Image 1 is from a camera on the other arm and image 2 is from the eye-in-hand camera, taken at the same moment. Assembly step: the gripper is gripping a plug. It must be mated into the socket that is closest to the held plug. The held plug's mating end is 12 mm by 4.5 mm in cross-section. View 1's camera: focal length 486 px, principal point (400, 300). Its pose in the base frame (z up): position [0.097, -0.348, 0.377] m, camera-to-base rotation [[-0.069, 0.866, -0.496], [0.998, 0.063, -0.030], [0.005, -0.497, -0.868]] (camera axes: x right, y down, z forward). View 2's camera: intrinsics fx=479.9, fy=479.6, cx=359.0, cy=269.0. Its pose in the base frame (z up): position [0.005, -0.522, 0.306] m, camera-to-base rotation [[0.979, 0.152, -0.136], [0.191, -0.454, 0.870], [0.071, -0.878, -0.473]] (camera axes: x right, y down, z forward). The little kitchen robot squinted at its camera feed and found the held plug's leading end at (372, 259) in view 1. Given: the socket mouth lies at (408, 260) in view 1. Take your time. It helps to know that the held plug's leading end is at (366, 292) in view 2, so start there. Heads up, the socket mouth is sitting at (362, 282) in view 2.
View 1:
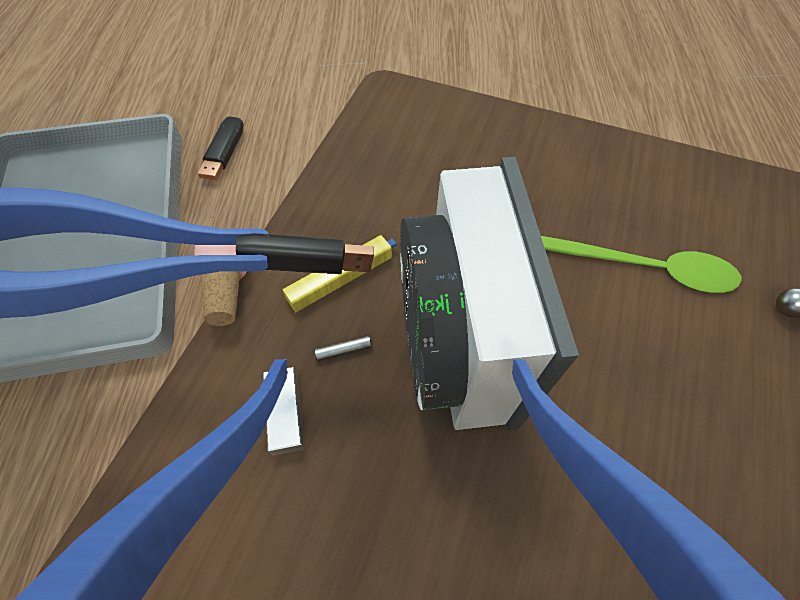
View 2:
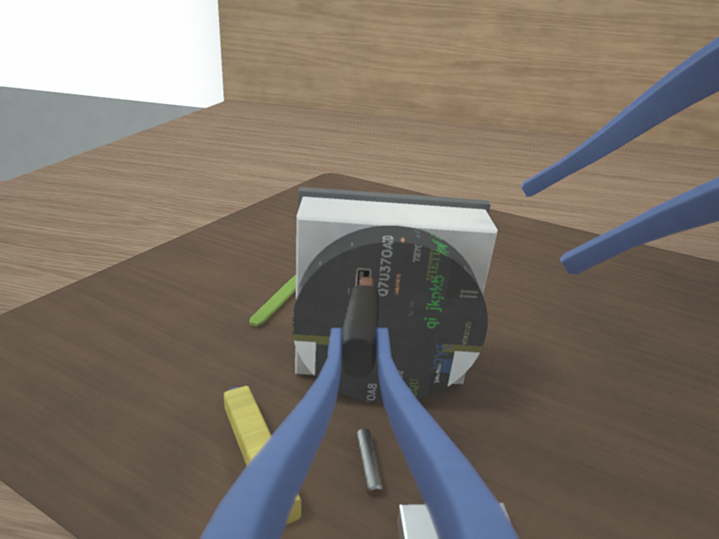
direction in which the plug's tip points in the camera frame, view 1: [0.98, 0.05, 0.19]
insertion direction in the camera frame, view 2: [0.01, -0.47, 0.88]
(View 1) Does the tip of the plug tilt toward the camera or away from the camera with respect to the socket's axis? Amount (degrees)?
away, 6.6°
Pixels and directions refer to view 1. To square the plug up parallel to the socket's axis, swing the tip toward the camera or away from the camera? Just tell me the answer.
toward
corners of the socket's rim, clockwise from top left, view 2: (357, 269), (370, 270), (367, 296), (355, 295)
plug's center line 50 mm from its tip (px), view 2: (358, 353)
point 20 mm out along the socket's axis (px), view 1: (361, 264)
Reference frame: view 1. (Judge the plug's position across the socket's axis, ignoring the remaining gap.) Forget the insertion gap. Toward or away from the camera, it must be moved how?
Away from the camera
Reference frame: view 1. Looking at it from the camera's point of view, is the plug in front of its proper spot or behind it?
front
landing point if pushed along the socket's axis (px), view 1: (408, 256)
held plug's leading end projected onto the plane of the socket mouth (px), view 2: (366, 272)
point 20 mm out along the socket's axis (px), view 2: (362, 309)
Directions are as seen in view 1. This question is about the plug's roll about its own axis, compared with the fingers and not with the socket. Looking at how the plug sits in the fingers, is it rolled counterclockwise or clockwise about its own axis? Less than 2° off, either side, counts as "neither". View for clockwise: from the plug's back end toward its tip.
neither
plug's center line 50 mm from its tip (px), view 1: (245, 250)
